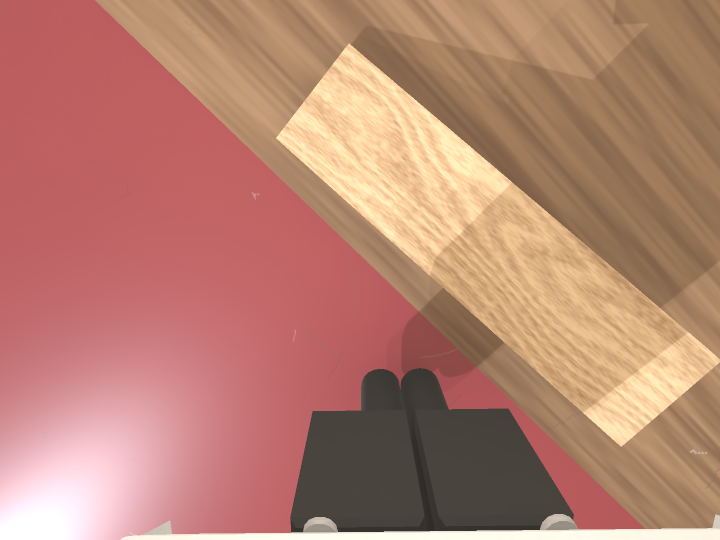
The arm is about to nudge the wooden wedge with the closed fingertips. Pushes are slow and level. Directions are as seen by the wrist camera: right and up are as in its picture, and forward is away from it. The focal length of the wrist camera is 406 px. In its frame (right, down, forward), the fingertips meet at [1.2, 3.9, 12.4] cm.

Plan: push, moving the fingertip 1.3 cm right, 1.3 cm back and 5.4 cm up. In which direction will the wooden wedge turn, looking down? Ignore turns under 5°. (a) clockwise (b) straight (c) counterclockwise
a

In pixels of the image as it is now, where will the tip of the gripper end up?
[451, 215]

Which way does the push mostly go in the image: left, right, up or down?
up

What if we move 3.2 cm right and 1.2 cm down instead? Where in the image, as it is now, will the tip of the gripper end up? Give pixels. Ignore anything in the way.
[505, 436]

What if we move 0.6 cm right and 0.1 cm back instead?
[418, 398]
